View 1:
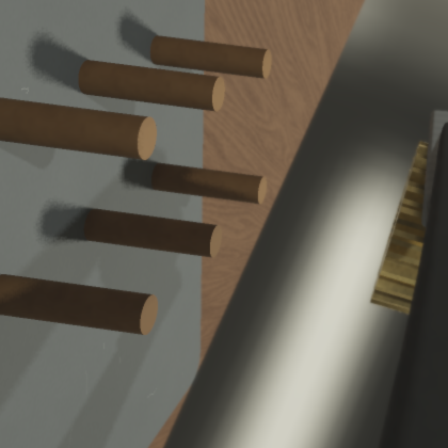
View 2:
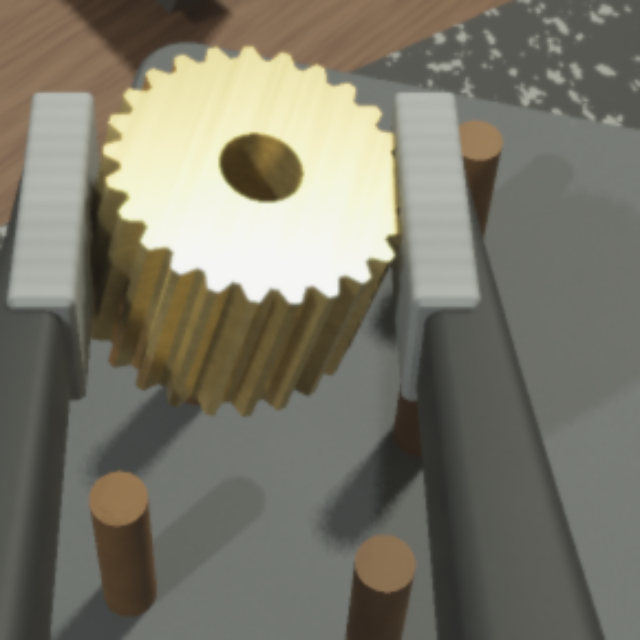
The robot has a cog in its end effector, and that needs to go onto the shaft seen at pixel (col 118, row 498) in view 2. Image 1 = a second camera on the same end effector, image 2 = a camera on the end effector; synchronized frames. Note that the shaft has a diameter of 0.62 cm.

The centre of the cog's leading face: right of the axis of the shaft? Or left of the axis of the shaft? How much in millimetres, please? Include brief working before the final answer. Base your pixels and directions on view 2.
Leading end at (218, 288), shaft at (118, 498)
Gap along the axis ≈ 35.8 mm
Pushed straight on, it lands at (221, 475)
Its miss has a component of 104.6 px right
Scale that way ≈ 9.54 px/mm
Offset = 104.6 / 9.54 = 11.0 mm
Answer: right, 11.0 mm

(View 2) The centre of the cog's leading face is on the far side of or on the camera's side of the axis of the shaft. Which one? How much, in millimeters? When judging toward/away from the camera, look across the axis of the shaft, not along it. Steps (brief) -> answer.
View 2: leading end at (218, 288), shaft at (118, 498)
View 1: leading end at (394, 221), shaft at (147, 138)
Let g be the gap along the axis, d the offset away from view 2's camera, and s the offset to the right in view 2
s ≈ 11.0 mm
In view 2 it looks 16.7 mm out along the axis: 0.45 g + 0.89 d - 0.06 s = 16.7
In view 1 it looks 36.1 mm out along the axis: 0.92 g + 0.31 d + 0.25 s = 36.1
Solving: g = 35.8 mm, d = 1.4 mm
Answer: far side, 1.4 mm

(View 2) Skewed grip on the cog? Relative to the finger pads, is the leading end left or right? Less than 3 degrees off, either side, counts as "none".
left

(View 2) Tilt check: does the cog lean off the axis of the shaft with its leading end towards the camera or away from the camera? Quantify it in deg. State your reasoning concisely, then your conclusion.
Leading end at (218, 288)
10 mm back along its center line: (240, 224)
If it were straight, that would be at (216, 223)
The difference has a component of 2.0 px towards the camera
At about 9.71 px/mm, that's 2.0 / 9.71 = 0.2 mm
Its tail end leans asin(0.2 / 10) = 1° that way, so its leading end points away from the camera
Answer: away, 1 degree

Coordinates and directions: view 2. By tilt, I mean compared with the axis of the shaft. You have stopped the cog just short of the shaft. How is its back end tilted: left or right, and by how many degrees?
Right, 12°

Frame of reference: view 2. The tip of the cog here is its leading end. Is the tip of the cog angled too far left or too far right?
Too far left
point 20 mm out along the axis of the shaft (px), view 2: (106, 403)
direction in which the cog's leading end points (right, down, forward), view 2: [-0.20, 0.61, 0.76]
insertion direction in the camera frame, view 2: [0.00, 0.63, 0.78]
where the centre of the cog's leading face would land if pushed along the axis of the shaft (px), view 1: (163, 190)
